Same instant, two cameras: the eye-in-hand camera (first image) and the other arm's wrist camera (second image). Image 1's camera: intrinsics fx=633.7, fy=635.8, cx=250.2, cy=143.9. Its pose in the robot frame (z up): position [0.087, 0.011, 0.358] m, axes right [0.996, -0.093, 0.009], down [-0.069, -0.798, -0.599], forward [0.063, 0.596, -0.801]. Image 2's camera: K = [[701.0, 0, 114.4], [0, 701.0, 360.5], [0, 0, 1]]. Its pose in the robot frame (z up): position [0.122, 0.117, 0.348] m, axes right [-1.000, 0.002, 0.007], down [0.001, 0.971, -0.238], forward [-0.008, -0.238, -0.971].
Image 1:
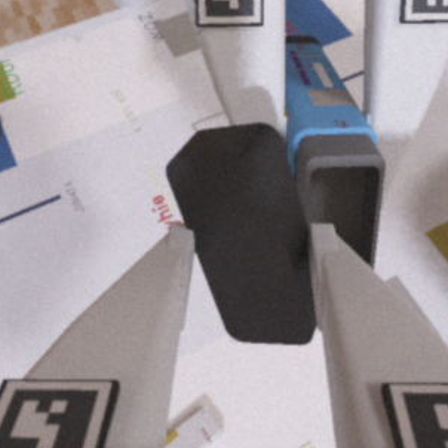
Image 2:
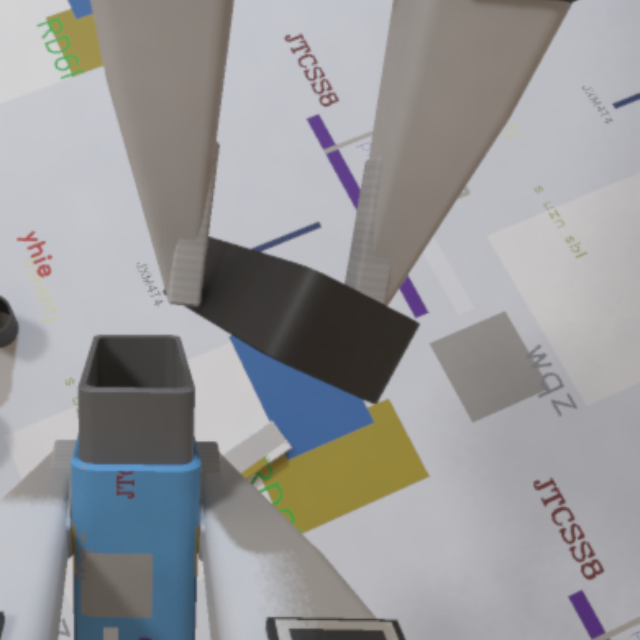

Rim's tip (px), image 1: (340, 240)
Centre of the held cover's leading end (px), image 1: (261, 221)
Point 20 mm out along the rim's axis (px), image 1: (359, 291)
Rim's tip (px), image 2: (136, 358)
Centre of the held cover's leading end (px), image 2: (253, 340)
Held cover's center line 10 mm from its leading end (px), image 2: (280, 289)
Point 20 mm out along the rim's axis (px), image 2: (137, 253)
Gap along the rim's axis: 6 mm
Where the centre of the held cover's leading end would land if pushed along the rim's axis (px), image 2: (252, 372)
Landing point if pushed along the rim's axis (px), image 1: (259, 207)
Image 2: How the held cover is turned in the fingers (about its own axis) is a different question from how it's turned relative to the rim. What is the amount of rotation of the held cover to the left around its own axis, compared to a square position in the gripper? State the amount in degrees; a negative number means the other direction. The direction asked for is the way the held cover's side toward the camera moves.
-18
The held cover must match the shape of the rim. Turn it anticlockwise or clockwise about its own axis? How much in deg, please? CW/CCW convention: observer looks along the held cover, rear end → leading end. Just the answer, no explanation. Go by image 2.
Clockwise, 17 degrees
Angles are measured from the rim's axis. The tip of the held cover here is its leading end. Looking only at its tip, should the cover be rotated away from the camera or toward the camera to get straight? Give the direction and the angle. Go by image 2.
Away from the camera, 7°
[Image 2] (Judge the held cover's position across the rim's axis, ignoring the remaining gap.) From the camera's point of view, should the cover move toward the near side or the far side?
Toward the far side.
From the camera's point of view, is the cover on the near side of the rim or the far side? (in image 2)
The near side.
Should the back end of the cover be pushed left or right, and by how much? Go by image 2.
Left, 24°
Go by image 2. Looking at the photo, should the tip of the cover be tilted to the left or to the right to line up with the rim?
To the right.
